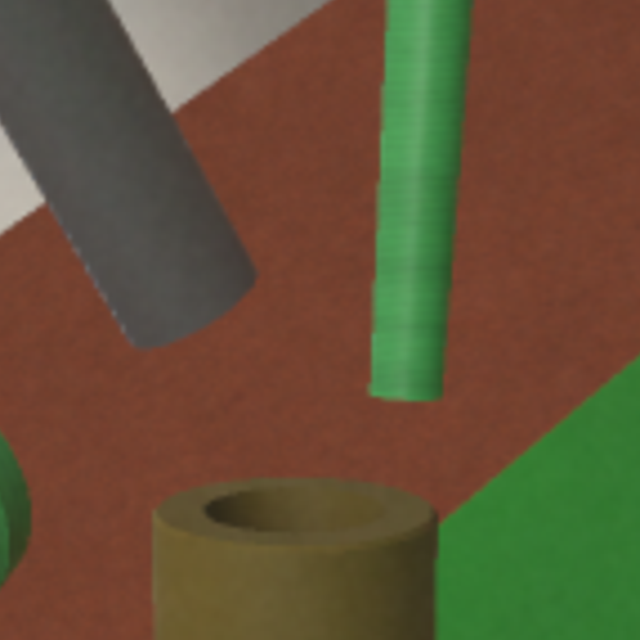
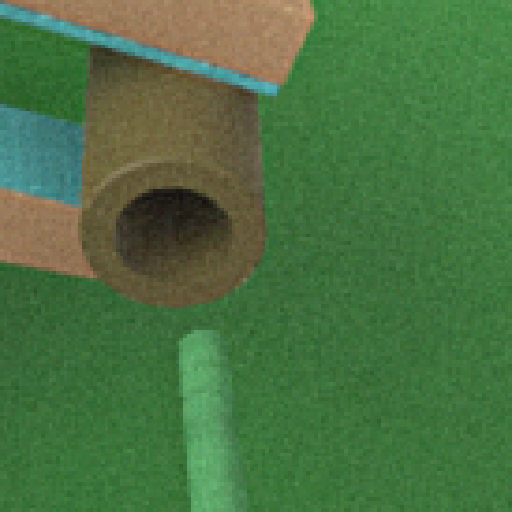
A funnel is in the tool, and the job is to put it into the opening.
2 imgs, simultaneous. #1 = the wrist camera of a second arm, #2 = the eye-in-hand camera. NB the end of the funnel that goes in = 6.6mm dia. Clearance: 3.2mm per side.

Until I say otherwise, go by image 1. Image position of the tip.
(406, 396)

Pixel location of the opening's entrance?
(294, 509)

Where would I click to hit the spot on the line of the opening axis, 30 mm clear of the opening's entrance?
(294, 64)

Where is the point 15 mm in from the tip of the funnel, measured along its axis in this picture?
(419, 182)

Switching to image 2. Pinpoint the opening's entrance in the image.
(173, 236)

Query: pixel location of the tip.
(202, 346)

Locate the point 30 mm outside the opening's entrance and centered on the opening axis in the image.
(175, 425)

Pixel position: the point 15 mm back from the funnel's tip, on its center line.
(213, 447)

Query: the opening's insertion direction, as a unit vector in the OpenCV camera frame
[-0.07, -0.73, 0.68]

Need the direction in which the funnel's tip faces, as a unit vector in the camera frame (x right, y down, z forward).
[-0.12, -0.77, 0.62]

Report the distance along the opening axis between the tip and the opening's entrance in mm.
6.8 mm

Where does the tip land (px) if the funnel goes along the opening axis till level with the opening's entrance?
(201, 308)

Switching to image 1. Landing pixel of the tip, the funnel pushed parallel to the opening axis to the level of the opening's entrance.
(404, 487)

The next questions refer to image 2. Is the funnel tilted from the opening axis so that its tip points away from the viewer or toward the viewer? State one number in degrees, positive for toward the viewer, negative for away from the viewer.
4

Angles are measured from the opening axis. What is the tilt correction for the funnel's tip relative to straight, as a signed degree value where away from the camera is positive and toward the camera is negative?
+4°

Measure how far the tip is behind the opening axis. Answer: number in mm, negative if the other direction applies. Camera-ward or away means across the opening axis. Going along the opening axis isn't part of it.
9.9

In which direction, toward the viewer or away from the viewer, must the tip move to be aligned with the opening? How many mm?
9.9 mm toward

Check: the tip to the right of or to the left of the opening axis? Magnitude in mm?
2.9 mm right

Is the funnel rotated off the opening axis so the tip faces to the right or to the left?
Left

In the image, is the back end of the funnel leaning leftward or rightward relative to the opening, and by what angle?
Rightward, 3°
